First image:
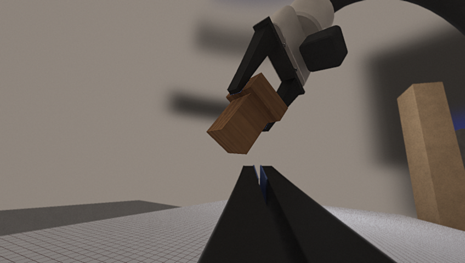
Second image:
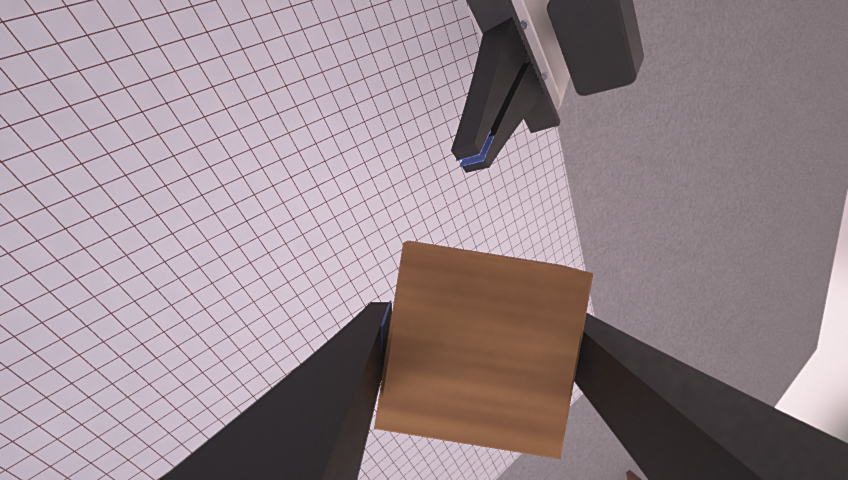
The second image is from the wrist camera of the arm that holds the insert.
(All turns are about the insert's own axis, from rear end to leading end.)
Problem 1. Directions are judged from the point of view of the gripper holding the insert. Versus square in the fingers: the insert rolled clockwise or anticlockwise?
Clockwise

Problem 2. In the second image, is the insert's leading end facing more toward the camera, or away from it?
Away
